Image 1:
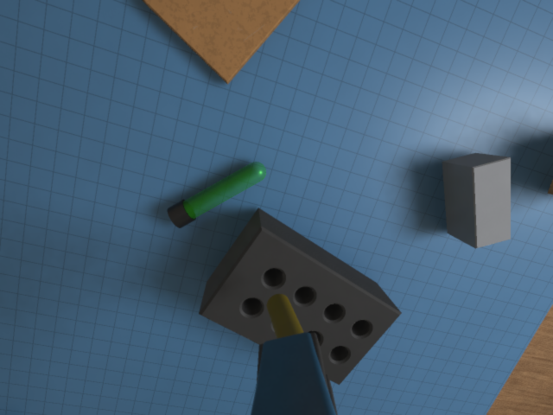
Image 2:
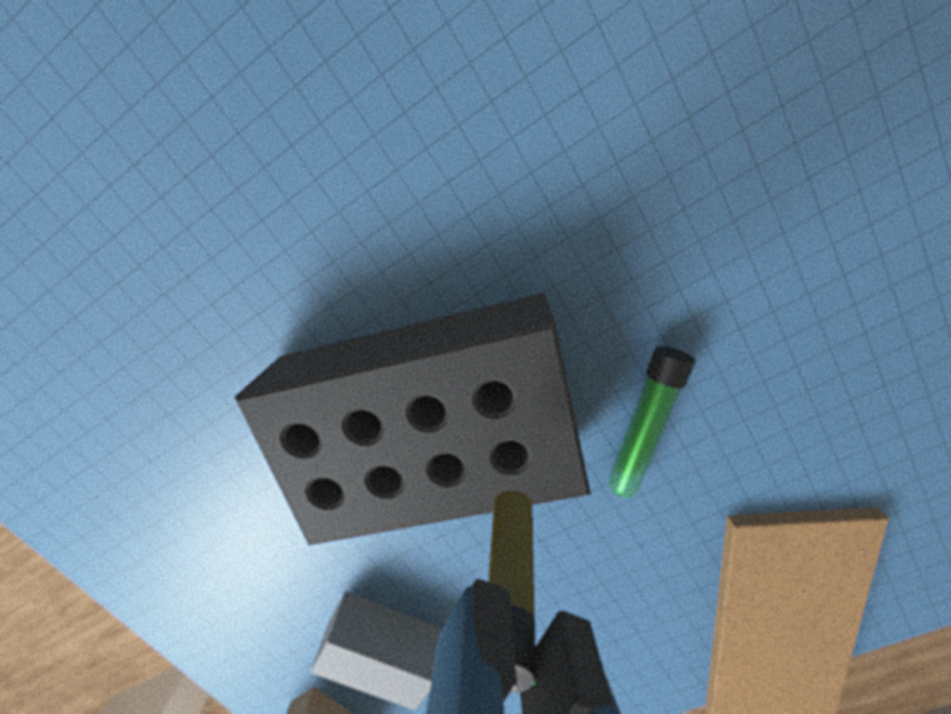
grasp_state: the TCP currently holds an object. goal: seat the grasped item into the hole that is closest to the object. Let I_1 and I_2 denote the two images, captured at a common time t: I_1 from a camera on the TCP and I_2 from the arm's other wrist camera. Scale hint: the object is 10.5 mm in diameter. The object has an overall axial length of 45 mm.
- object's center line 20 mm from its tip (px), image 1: (289, 332)
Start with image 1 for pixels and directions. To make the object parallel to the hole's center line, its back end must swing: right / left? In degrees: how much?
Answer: left, 7 deg
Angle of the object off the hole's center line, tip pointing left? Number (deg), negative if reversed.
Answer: 7
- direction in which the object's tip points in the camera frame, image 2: [0.09, -0.47, 0.88]
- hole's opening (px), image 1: (273, 278)
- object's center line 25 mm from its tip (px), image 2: (510, 587)
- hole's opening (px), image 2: (510, 457)
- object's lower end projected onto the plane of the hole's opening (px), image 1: (273, 278)
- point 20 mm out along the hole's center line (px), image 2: (512, 499)
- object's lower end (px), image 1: (277, 303)
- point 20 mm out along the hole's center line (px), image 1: (277, 301)
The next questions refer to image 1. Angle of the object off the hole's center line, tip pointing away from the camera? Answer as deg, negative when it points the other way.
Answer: 1
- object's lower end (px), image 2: (513, 503)
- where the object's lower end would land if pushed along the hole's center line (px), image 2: (510, 457)
